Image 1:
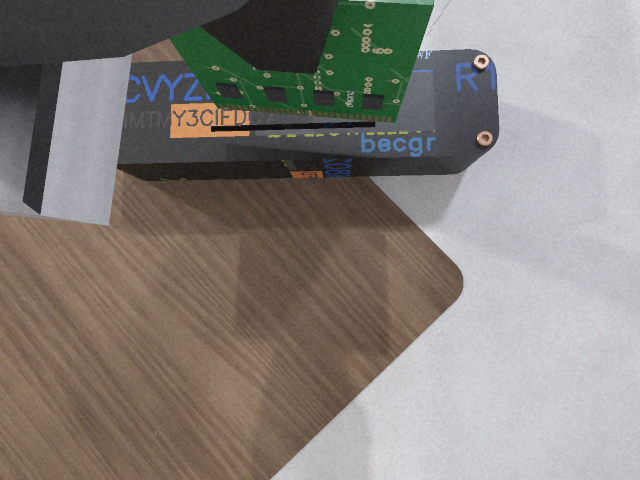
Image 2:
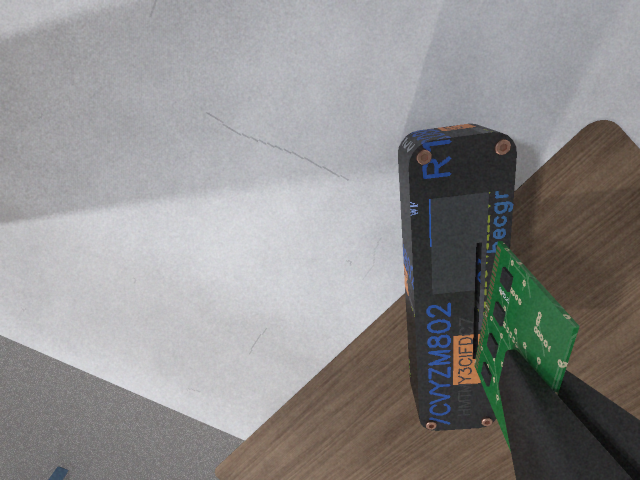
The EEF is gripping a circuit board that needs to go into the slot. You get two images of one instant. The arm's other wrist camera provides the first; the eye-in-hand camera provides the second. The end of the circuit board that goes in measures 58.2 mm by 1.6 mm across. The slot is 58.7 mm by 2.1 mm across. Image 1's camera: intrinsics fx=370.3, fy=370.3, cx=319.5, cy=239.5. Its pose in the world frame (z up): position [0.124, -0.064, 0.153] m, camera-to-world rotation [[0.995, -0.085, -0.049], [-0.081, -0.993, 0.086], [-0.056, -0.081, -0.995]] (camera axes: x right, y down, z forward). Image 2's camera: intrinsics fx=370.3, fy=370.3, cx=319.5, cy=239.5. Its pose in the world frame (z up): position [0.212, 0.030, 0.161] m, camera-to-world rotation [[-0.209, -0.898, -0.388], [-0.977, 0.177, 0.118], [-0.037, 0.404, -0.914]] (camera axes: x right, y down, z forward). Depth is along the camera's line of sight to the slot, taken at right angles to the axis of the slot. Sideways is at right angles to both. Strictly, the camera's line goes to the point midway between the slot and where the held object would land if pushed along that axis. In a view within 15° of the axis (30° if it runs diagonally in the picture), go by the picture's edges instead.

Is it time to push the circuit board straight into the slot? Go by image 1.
No. Tilt the circuit board's tail end 2 degrees to the near side, pivoting on its leading end. Turn it 7 degrees counterclockwise, as seen from its tail end. Shift the circuit board 0.55 cm left and 0.16 cm to the far side. Then slide it straight in.
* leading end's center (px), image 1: (305, 113)
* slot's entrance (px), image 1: (292, 126)
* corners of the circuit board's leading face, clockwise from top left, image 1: (221, 104), (392, 118), (392, 123), (220, 109)
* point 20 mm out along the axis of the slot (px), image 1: (283, 101)
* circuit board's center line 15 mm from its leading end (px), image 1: (300, 89)
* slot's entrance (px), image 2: (476, 305)
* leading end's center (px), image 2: (487, 308)
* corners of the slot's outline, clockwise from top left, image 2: (476, 243), (481, 243), (477, 357), (472, 358)
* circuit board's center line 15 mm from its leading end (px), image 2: (501, 332)
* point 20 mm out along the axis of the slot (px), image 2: (495, 334)
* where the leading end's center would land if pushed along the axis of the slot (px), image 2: (477, 293)
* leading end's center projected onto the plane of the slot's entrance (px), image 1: (308, 126)
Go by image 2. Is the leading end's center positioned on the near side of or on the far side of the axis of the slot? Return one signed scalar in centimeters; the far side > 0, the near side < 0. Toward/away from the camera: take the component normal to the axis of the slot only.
-0.50
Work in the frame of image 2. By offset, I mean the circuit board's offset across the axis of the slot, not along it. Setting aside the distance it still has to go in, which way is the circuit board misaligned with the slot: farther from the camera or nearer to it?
Nearer
